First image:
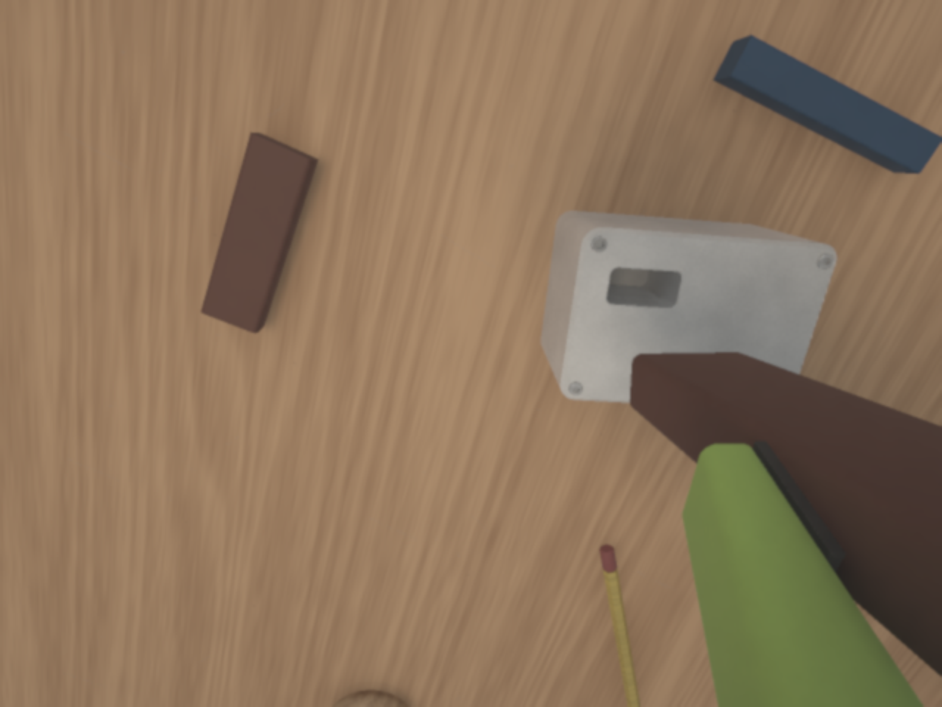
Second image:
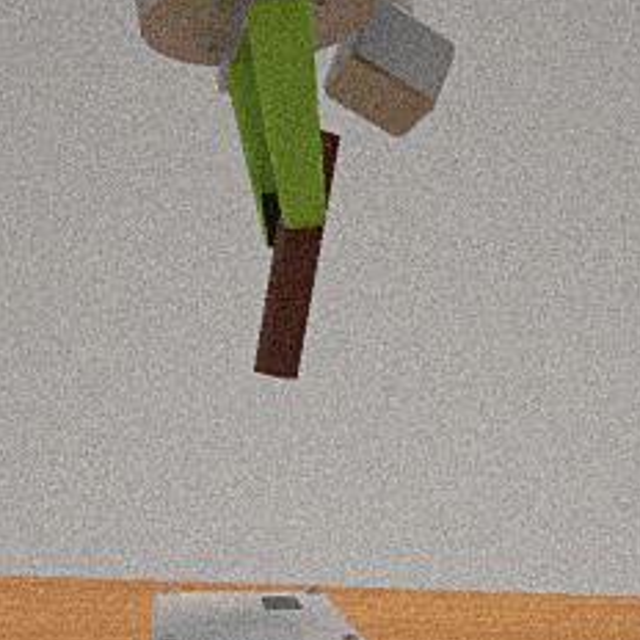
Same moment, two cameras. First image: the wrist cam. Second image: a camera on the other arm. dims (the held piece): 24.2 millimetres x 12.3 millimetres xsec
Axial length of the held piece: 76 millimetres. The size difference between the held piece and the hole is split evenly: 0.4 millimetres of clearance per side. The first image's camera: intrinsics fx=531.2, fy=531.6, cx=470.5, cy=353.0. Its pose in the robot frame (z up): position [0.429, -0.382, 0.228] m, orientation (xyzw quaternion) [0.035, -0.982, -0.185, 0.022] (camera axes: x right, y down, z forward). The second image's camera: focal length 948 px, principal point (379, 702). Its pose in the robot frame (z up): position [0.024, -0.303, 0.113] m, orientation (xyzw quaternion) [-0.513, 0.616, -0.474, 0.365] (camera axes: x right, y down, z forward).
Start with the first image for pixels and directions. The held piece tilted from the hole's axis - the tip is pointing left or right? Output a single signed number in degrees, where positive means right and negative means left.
-1

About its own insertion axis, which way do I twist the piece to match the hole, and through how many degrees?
Clockwise, through 4 degrees.

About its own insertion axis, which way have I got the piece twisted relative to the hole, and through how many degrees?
Counterclockwise, through 4 degrees.

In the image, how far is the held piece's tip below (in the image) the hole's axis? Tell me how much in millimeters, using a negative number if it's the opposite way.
-0.1

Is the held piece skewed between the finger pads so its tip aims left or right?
Left

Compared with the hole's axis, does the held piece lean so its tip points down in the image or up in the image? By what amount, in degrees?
10° down

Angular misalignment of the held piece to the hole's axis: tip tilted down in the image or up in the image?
Down

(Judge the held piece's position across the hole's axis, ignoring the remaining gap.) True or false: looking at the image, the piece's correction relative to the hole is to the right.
True

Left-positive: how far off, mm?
17.1 mm
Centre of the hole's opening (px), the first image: (644, 288)
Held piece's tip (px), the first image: (687, 381)
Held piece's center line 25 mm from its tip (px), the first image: (755, 419)
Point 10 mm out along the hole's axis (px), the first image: (654, 296)
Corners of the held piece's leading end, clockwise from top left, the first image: (632, 353), (746, 351), (740, 408), (628, 410)
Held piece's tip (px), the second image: (274, 375)
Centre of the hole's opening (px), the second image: (281, 602)
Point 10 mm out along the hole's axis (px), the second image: (281, 574)
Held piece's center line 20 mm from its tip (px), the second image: (285, 315)
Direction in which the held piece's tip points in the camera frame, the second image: [-0.21, 0.95, 0.25]
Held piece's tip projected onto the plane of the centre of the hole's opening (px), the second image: (273, 594)
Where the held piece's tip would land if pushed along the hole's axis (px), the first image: (595, 288)

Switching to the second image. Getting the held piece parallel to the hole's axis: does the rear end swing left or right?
Left

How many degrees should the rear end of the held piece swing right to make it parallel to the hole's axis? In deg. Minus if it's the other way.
-10
